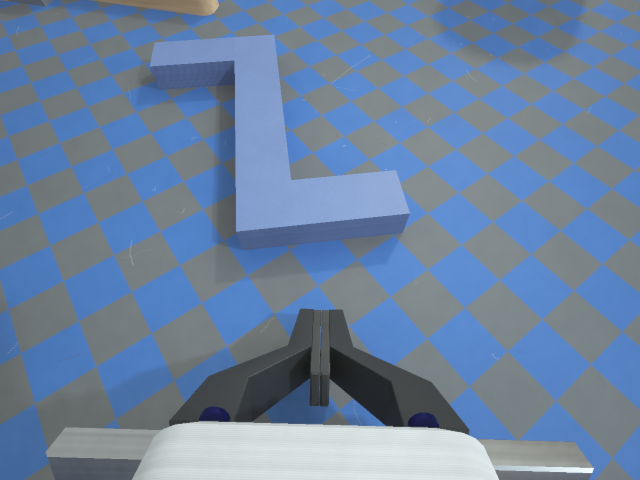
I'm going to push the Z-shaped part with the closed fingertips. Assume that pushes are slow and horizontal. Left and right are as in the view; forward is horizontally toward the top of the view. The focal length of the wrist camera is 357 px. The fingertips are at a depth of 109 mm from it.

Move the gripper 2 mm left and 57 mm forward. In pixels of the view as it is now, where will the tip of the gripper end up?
(316, 181)

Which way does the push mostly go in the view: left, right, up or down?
up

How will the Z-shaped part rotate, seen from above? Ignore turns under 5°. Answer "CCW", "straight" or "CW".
CCW
